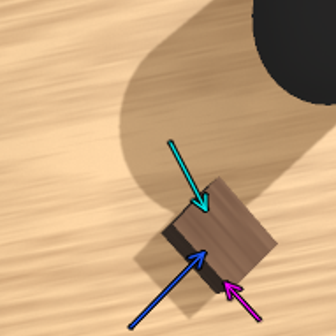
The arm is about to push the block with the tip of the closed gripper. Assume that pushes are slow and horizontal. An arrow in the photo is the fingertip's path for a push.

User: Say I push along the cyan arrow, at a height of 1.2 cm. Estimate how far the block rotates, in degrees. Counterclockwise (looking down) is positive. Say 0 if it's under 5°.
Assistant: 0
